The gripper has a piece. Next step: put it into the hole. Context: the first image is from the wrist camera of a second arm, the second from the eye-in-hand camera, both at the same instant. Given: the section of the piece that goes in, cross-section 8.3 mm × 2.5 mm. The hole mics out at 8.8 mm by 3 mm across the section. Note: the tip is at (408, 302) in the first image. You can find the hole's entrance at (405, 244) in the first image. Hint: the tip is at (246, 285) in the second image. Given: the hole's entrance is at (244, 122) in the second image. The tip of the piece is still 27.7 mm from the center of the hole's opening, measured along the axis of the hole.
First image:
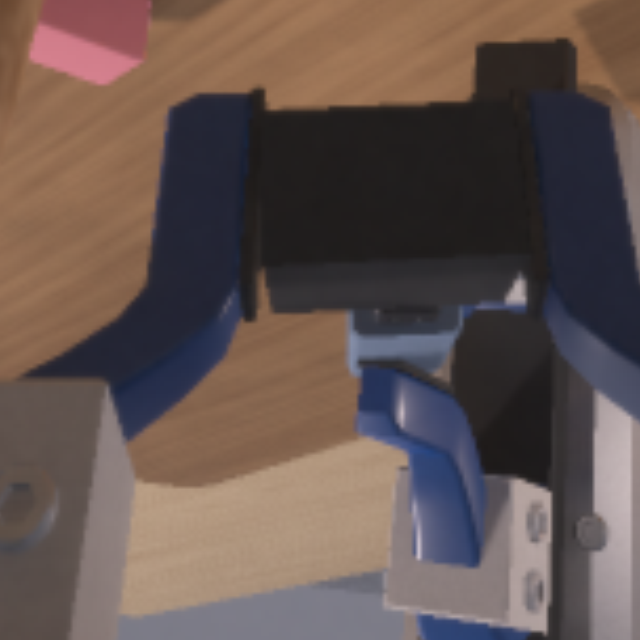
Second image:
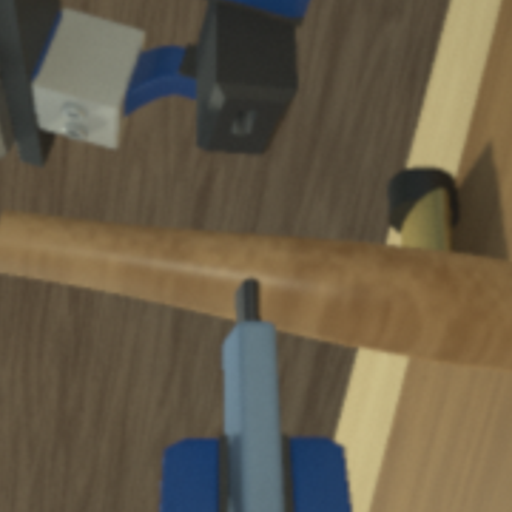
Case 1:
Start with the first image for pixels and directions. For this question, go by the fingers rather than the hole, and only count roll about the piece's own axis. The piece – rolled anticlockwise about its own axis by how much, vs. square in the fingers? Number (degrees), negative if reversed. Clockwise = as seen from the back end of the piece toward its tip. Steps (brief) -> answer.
Across its tip, its midline runs from (373, 303) to (443, 300)
Square in the fingers, that would run from (374, 297) to (443, 307)
So it's rolled about 10° clockwise
Final answer: -10
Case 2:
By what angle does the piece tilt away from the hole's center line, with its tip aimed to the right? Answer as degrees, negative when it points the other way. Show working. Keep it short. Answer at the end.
Tip at (408, 302)
30 mm back along its center line: (398, 341)
If it were straight, that would be at (398, 345)
The difference has a component of 0.1 px to the right
At about 7.23 px/mm, that's 0.1 / 7.23 = 0.0 mm
Its back end leans asin(0.0 / 30) = 0° that way
Final answer: 0
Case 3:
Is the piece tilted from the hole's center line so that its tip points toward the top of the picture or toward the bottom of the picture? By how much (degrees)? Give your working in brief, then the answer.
Tip at (408, 302)
30 mm back along its center line: (398, 341)
If it were straight, that would be at (398, 345)
The difference has a component of 4.3 px toward the top of the picture
At about 8.04 px/mm, that's 4.3 / 8.04 = 0.5 mm
Its back end leans asin(0.5 / 30) = 1° that way, so its tip points toward the bottom of the picture
Final answer: down, 1°
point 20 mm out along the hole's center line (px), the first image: (397, 286)
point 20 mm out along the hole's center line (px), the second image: (246, 239)
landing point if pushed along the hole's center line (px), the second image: (244, 117)
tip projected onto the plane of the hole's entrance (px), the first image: (422, 246)
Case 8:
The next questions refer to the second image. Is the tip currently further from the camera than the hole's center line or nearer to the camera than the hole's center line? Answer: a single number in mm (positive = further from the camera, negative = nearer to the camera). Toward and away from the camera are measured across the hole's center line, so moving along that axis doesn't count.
-1.7
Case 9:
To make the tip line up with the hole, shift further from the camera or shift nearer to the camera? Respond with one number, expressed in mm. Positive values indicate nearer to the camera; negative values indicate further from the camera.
-1.7
